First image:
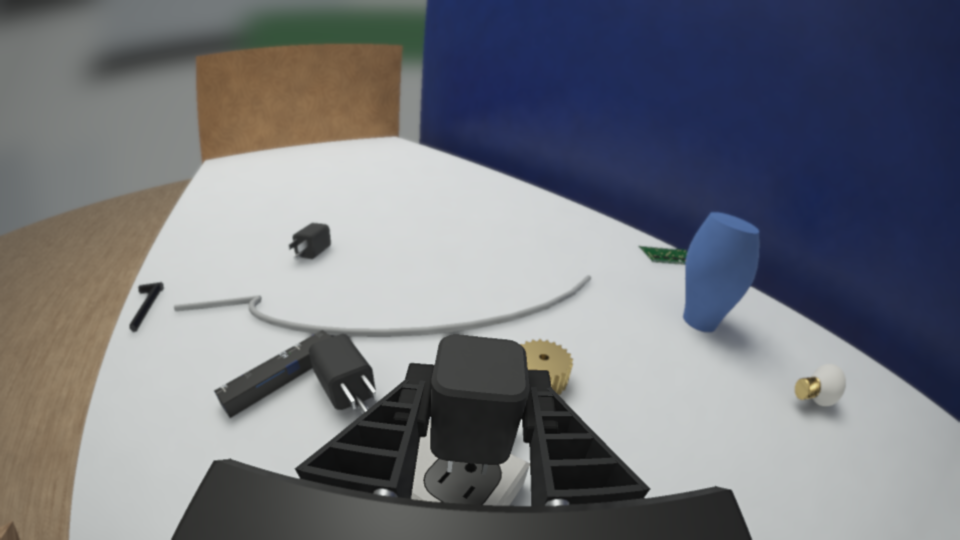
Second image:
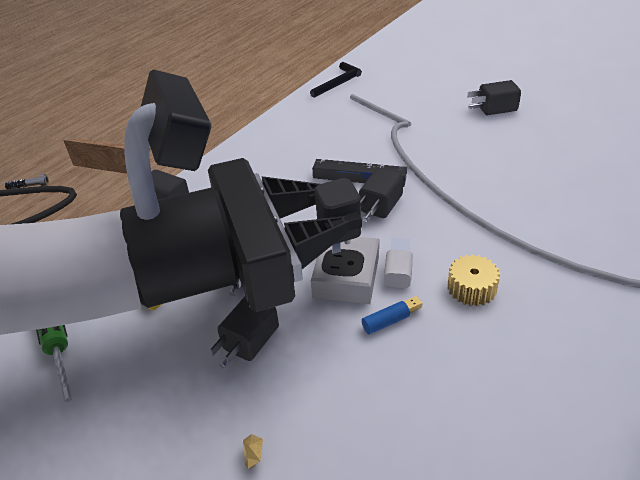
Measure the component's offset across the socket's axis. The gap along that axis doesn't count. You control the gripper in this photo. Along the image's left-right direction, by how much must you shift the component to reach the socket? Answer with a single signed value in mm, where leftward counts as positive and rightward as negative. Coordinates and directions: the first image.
+1.1 mm

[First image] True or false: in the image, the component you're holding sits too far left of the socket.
False

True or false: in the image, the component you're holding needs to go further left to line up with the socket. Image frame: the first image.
True

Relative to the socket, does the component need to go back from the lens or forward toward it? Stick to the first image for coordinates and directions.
Back from the lens, 2.1 mm.

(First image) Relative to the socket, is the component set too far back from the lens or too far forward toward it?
Too far forward toward the lens, 2.1 mm.

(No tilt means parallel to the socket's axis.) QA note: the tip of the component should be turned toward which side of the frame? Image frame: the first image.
Right

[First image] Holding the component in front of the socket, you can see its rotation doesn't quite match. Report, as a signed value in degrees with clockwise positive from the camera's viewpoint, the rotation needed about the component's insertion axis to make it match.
+30 degrees

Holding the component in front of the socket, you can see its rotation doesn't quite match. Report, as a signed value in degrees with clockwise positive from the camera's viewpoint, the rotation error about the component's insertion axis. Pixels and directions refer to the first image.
-30 degrees
